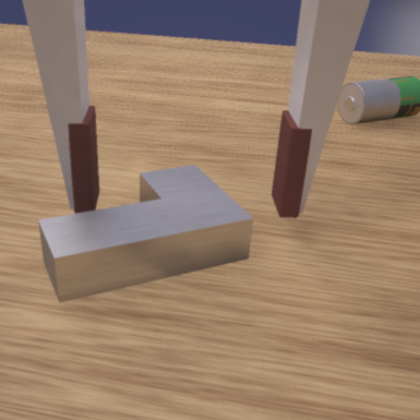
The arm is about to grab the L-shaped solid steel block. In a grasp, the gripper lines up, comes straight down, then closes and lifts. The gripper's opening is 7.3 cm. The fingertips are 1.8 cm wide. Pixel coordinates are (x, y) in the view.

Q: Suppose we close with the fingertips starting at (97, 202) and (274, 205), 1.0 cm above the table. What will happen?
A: It's held firmly, and lifts cleanly.
